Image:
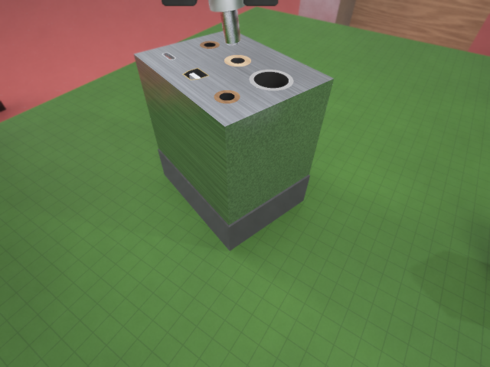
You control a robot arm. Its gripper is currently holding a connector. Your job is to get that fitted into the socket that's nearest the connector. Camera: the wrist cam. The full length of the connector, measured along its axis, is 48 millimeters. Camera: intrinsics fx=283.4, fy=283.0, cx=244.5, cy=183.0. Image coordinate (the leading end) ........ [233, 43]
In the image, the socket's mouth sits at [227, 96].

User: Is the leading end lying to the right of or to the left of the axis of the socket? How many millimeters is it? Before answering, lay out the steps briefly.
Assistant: Leading end at [233, 43], socket at [227, 96]
Gap along the axis ≈ 19.4 mm
Pushed straight in, it lands at [233, 95]
Its miss has a component of 6.8 px to the right
Scale that way ≈ 2.59 px/mm
Offset = 6.8 / 2.59 = 2.6 mm
Answer: right, 2.6 mm

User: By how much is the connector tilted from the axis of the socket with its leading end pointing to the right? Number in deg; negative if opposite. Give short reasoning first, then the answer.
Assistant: Leading end at [233, 43]
10 mm back along its center line: [228, 9]
If it were straight, that would be at [232, 9]
The difference has a component of 4.3 px to the left
At about 3.2 px/mm, that's 4.3 / 3.2 = 1.3 mm
Its back end leans asin(1.3 / 10) = 7° that way, so its leading end points to the right
Answer: +7

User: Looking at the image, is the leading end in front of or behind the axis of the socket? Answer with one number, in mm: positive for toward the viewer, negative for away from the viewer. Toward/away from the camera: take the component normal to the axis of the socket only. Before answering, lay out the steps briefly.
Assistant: Leading end at [233, 43], socket at [227, 96]
Gap along the axis ≈ 19.4 mm
Pushed straight in, it lands at [233, 95]
Its miss has a component of 1.2 px away from the viewer
Scale that way ≈ 1.33 px/mm
Offset = 1.2 / 1.33 = 0.9 mm
Answer: -0.9
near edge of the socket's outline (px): [227, 100]
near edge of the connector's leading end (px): [233, 45]
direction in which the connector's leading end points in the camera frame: [0.12, 0.70, 0.70]
